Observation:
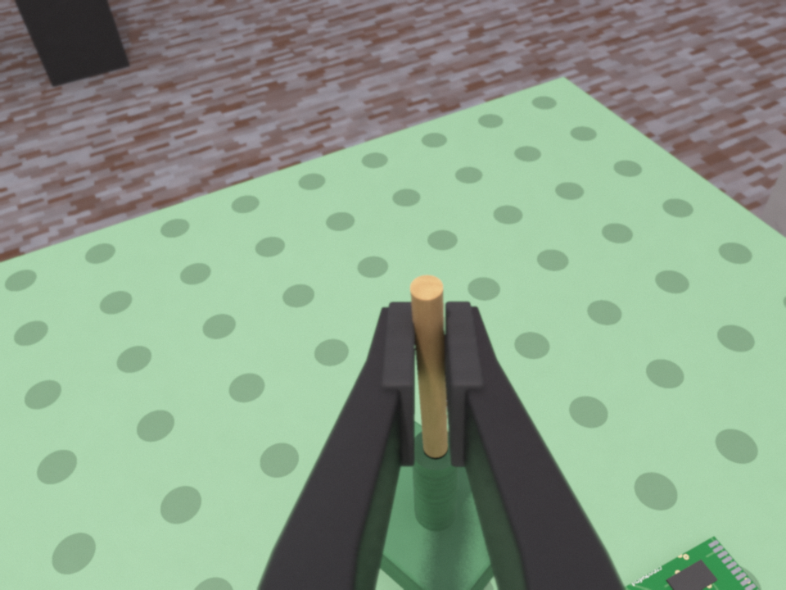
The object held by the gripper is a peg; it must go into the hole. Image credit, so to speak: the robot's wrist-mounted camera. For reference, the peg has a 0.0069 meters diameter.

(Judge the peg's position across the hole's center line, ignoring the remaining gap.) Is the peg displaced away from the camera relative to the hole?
No

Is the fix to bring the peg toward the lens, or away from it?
Away from the lens, 1.0 mm.

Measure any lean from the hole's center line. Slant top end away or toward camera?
away

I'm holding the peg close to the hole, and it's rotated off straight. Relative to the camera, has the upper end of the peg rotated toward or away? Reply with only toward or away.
toward

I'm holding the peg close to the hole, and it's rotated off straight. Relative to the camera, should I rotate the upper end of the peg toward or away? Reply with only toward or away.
away
